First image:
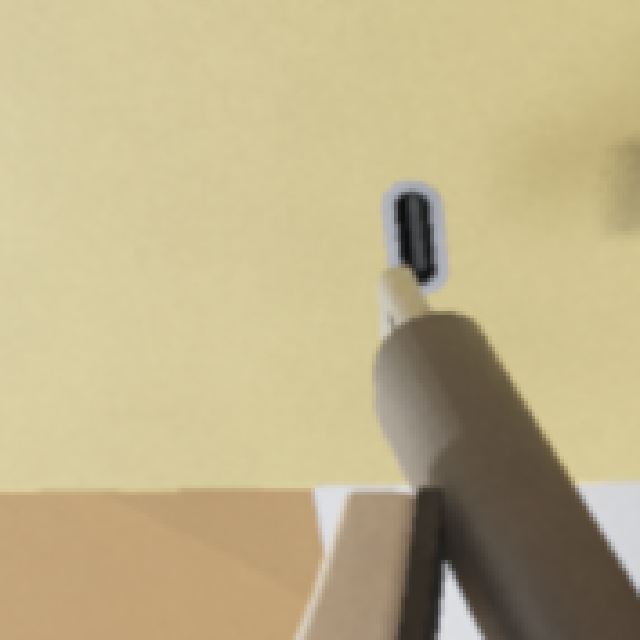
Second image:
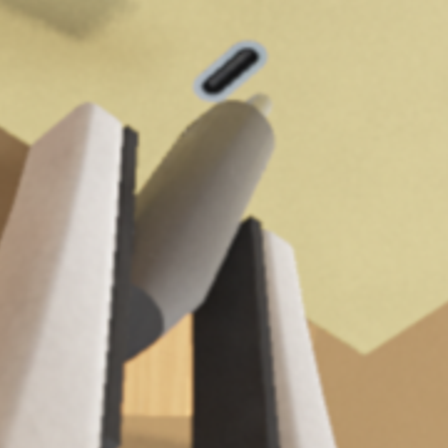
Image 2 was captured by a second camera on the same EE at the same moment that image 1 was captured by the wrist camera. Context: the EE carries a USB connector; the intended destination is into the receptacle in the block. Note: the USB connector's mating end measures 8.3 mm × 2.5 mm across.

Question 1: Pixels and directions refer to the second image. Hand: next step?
Tilt the USB connector's tail end 14° to the right and 20° away from the viewer, pivoting on its tip. Turn it 3° anticlockwise, as seen from its tail end. Move the USB connector 1.0 mm to the left. Then push it straight in.
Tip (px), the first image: [395, 310]
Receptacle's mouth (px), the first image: [415, 238]
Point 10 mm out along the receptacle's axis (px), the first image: [401, 318]
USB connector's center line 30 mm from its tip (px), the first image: [562, 622]
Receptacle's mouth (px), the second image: [230, 71]
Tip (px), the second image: [241, 118]
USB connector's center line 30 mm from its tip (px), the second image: [161, 252]
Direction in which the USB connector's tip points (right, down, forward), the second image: [0.27, -0.23, 0.93]
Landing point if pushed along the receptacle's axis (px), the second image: [238, 71]
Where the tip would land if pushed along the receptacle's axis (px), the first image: [406, 246]
